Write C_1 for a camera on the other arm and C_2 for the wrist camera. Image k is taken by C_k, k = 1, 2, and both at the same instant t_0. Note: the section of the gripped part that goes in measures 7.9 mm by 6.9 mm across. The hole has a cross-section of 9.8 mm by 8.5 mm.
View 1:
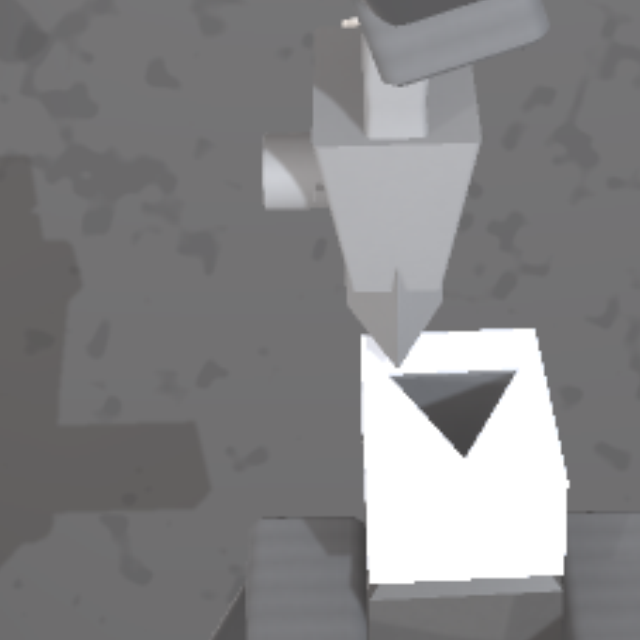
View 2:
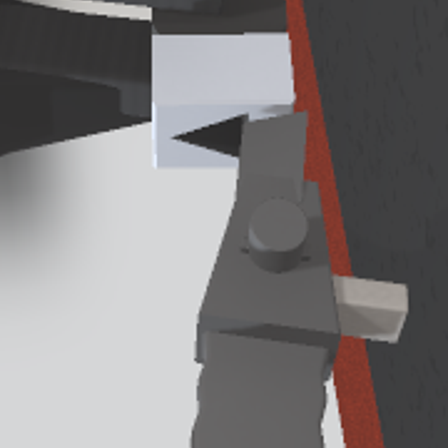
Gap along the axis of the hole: 1.4 mm
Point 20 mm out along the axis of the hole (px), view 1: (458, 178)
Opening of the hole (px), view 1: (457, 399)
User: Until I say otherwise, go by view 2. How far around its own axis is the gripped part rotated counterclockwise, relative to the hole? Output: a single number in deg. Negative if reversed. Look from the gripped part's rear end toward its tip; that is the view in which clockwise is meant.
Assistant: -1
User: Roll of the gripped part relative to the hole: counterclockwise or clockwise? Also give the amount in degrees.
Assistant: Clockwise, 1°
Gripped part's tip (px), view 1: (395, 326)
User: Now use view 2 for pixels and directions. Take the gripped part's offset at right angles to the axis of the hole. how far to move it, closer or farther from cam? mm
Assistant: farther, 3.8 mm
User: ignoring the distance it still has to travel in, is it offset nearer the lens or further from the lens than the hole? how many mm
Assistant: nearer the lens, 3.8 mm
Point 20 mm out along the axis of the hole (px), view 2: (228, 305)
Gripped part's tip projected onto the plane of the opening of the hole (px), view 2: (283, 116)
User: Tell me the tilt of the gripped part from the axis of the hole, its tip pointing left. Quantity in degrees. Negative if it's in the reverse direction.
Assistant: -8
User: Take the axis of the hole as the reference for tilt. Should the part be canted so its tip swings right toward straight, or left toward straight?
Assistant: Left
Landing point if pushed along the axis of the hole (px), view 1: (395, 340)
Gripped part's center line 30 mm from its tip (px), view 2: (261, 398)
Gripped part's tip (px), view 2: (284, 126)
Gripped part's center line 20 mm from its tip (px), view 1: (394, 137)
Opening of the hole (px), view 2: (221, 137)
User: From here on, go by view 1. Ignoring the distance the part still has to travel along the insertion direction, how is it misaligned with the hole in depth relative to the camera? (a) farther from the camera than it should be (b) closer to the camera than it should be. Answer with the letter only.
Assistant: a
